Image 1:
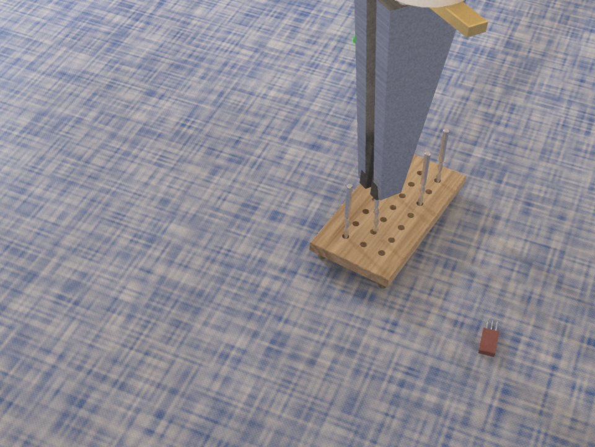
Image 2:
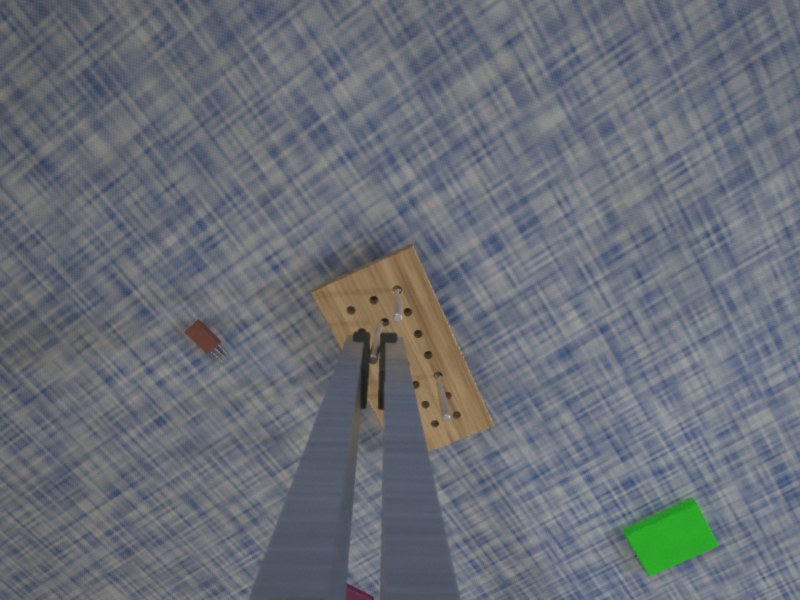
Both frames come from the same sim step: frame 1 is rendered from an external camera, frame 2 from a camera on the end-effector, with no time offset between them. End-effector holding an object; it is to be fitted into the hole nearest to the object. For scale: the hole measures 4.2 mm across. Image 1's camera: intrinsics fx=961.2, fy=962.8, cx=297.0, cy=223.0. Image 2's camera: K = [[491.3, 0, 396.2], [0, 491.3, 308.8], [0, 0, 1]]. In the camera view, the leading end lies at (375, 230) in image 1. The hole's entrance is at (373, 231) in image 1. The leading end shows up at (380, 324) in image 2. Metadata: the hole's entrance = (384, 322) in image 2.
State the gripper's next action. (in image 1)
Swing the object's rear end 3 deg right and 5 deg to the far side, pivoting on its leading end. Shift the object 1 mm left and 1 mm to the far side. Then push it straight in.
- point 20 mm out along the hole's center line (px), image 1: (376, 207)
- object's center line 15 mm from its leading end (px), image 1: (376, 213)
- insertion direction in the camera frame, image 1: [-0.02, 0.69, 0.72]
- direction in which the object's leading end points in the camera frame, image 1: [0.05, 0.63, 0.77]
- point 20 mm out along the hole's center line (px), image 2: (383, 337)
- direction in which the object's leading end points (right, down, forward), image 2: [0.02, -0.21, 0.98]
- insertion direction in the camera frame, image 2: [0.00, -0.30, 0.95]
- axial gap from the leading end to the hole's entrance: 3 mm
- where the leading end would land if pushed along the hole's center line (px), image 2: (381, 322)
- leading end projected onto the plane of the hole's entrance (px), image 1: (375, 233)
